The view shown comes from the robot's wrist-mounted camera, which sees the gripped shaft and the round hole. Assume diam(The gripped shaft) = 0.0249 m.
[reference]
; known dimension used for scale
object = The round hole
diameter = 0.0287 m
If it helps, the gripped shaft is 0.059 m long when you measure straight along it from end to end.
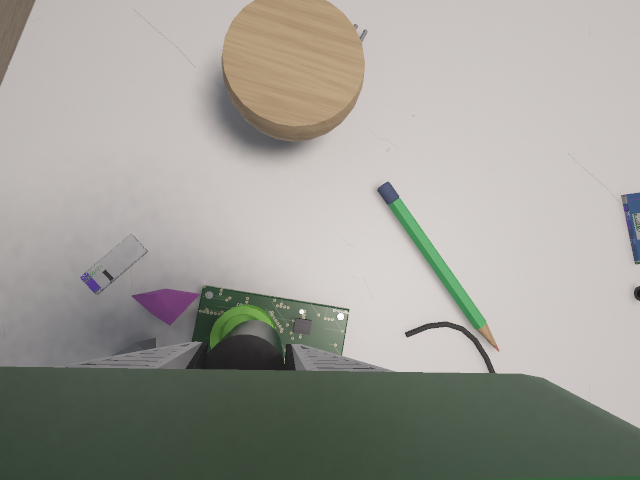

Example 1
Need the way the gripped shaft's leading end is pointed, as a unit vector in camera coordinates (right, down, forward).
[-0.14, 0.13, 0.98]
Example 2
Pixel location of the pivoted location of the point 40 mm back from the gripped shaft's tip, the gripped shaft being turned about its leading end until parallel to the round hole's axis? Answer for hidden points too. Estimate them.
[244, 370]
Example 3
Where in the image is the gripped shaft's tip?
[252, 349]
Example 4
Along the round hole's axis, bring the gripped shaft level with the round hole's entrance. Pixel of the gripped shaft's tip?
[261, 327]
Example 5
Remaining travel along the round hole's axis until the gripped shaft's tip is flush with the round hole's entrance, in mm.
Unclear when looking along the axis: about 56 to 83 mm. A look from the side would help.
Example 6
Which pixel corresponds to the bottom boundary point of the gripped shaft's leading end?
[252, 379]
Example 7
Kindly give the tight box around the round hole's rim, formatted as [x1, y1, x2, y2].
[218, 315, 266, 363]
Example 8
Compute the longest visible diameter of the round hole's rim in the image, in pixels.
49 px
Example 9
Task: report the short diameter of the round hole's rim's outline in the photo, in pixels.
47 px
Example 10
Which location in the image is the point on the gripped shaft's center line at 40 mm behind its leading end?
[246, 366]
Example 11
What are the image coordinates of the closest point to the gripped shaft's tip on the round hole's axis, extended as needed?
[226, 366]
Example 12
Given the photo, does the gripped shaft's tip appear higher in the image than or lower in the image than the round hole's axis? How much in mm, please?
Higher, 7 mm
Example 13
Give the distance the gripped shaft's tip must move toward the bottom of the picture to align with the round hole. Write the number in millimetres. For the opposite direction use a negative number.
+7
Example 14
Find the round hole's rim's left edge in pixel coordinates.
[218, 339]
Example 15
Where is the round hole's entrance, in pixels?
[242, 339]
